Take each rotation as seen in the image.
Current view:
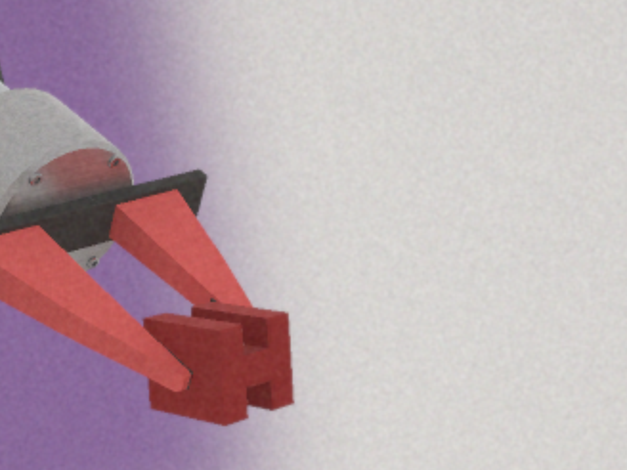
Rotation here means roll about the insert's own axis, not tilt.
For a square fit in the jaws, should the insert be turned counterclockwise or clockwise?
counterclockwise
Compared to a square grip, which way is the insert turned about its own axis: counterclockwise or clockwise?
clockwise
